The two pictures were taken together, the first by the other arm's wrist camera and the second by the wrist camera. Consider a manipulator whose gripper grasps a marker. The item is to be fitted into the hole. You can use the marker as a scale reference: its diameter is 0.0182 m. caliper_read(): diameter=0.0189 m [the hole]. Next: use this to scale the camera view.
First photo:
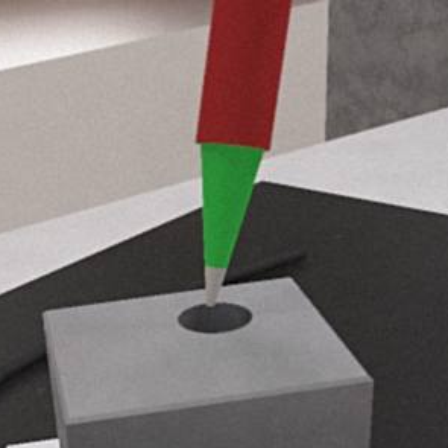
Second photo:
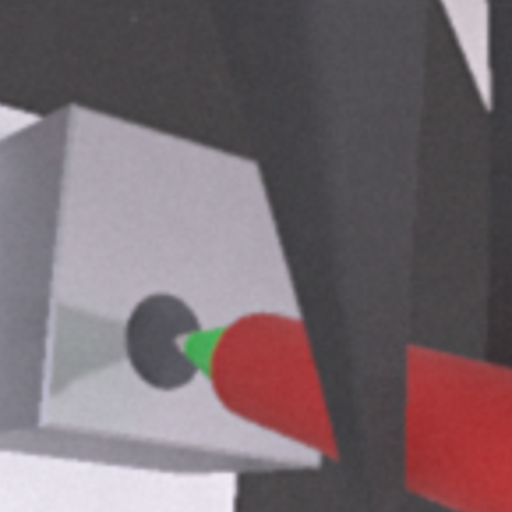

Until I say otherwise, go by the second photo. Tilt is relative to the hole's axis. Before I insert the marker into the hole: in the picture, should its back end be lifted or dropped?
Lifted
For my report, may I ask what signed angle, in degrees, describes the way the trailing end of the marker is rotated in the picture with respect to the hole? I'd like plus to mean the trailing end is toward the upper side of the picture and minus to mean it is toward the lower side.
-10°
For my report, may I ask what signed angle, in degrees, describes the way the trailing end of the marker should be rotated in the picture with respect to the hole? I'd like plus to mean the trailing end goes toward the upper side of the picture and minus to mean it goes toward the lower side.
+10°
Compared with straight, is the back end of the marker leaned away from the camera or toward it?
Toward the camera
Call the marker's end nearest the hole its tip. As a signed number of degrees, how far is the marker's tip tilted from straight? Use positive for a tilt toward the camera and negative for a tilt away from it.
-18°
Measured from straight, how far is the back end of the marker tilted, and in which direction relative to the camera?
18°, toward the camera
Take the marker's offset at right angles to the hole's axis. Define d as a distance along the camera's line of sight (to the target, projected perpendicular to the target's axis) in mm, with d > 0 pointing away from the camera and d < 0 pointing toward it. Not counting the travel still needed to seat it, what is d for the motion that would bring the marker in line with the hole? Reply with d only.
-1
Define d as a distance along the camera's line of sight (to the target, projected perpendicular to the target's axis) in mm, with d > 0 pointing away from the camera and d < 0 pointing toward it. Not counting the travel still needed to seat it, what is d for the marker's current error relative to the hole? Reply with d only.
1
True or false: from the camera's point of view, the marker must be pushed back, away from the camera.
False
